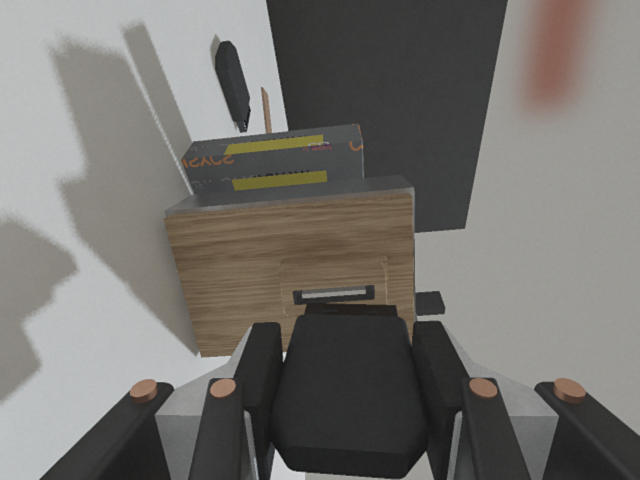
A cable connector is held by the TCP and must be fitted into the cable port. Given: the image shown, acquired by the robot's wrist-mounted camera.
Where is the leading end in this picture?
[350, 310]
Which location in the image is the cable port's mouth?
[333, 295]
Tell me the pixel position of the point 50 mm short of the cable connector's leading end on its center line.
[345, 459]
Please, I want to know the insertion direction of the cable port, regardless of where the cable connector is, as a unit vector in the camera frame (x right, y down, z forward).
[0.04, -0.35, 0.94]
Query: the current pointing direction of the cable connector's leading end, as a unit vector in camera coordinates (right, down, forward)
[0.10, -0.36, 0.93]
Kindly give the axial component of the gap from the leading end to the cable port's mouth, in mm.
11.9 mm
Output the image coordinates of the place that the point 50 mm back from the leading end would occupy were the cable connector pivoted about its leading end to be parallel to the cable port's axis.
[363, 458]
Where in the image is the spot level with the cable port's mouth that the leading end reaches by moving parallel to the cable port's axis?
[349, 292]
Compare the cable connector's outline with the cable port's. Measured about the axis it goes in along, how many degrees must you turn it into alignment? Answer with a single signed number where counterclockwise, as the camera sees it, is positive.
+4 degrees
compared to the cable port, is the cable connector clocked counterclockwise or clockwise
clockwise
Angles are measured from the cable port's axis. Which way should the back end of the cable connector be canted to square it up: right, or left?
It should be canted right.
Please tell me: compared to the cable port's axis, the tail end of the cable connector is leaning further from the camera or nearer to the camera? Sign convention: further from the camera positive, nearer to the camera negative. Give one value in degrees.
0
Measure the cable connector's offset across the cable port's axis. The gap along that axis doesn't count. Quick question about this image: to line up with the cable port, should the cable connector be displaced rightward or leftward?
It should be displaced leftward.
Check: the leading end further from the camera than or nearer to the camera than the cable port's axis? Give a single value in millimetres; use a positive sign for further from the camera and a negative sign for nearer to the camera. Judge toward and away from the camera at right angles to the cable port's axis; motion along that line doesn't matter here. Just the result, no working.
-1.0
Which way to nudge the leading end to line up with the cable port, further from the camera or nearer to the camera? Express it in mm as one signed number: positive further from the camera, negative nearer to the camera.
+1.0
